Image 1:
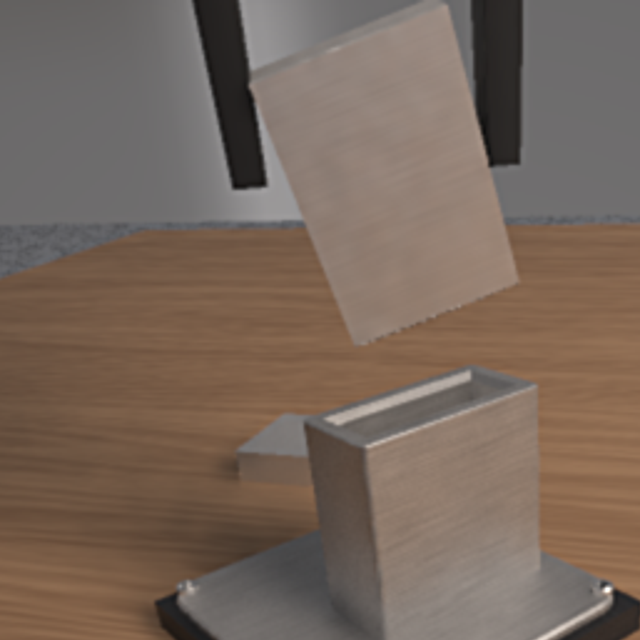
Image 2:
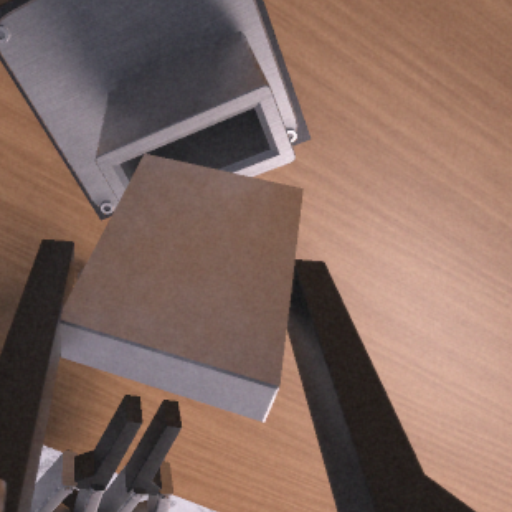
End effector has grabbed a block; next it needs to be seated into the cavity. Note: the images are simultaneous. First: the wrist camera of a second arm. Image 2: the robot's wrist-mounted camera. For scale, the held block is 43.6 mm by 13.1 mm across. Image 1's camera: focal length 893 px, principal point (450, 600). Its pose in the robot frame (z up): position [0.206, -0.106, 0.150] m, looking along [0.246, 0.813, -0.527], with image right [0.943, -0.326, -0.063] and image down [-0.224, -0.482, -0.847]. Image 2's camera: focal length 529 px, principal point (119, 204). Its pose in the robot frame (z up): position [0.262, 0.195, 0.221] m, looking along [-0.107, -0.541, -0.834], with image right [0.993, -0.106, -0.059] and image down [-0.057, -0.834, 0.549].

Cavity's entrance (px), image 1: (423, 401)
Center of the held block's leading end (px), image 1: (432, 307)
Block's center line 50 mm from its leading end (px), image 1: (362, 96)
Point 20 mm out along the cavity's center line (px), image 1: (416, 324)
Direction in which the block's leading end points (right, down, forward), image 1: [0.29, 0.71, 0.64]
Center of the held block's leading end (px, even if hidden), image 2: (217, 188)
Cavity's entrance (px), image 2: (194, 159)
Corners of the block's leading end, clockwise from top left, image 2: (146, 154), (301, 188), (290, 222), (143, 187)
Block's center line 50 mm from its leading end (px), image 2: (173, 327)
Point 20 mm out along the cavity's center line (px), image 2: (198, 192)
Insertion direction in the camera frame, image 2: [0.06, -0.55, 0.83]
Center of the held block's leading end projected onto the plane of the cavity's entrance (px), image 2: (211, 150)
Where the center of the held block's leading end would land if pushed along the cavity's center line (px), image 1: (439, 394)
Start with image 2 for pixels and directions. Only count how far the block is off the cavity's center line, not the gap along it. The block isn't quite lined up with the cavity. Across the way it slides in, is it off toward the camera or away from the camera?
toward
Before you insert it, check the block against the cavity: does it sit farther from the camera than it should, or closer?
Closer
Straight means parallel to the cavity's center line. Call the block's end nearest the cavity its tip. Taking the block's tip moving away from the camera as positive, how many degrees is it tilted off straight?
-3.4°
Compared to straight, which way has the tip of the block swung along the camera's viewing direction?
Toward the camera
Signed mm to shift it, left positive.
5.7 mm
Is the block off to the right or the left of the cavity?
It's off to the right.
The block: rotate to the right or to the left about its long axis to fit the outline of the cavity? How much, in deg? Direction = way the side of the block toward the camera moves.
Left, 30.1°
